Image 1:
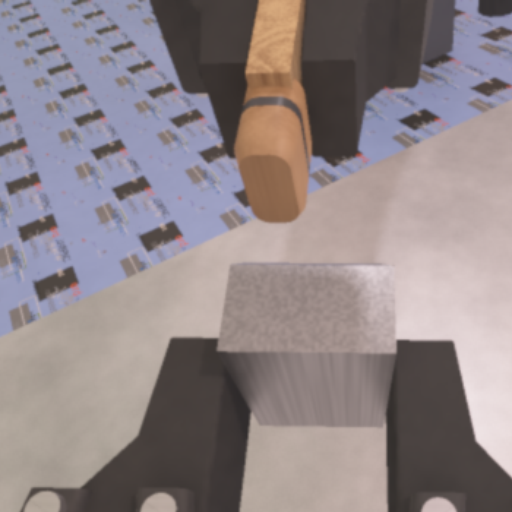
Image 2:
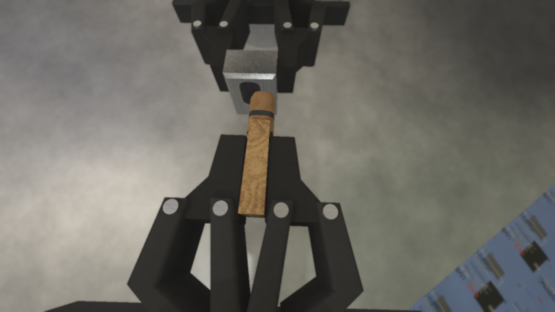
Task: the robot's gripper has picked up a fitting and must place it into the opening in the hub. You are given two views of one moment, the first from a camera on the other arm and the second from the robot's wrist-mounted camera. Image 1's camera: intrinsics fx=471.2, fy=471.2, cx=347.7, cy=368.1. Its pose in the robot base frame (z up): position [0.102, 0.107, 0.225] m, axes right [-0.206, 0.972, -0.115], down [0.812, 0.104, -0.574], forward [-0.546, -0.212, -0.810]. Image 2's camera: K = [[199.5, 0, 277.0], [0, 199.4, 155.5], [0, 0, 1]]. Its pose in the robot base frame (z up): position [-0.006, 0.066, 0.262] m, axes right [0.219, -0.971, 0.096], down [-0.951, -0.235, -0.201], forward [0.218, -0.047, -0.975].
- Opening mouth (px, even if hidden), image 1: (321,301)
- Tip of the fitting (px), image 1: (270,191)
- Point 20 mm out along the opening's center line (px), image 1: (325,216)
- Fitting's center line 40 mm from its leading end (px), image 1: (291,55)
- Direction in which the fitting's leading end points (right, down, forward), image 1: [-0.04, 0.89, -0.46]
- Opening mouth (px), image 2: (250,94)
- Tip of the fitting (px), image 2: (263,101)
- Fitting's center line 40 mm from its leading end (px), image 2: (256,190)
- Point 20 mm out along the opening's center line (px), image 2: (247,126)
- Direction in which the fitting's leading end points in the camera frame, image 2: [0.05, -0.94, 0.34]
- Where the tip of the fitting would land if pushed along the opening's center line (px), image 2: (265,77)
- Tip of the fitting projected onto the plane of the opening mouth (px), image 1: (262,258)

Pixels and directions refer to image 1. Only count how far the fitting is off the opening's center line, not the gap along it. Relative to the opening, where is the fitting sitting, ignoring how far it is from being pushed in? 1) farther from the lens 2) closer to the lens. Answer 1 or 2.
2

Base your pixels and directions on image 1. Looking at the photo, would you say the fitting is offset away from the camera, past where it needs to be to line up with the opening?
No

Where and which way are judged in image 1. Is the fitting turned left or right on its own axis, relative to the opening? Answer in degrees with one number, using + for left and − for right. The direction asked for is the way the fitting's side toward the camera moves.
2.7

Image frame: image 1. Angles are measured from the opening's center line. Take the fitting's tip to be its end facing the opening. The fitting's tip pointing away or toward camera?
toward

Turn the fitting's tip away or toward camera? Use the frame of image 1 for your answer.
away

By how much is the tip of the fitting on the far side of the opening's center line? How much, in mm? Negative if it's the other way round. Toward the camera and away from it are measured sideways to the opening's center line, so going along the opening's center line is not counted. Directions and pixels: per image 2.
-13.5

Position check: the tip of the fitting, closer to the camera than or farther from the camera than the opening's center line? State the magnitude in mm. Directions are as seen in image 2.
Closer, 13.5 mm

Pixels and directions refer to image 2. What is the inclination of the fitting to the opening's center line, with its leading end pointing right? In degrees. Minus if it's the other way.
0.6
